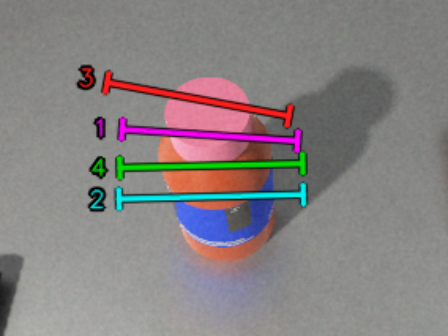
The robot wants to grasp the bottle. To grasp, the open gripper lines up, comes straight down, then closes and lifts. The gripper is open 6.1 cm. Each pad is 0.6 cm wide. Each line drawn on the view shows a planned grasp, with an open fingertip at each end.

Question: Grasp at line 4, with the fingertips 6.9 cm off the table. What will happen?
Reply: It slips out as the fingers close.
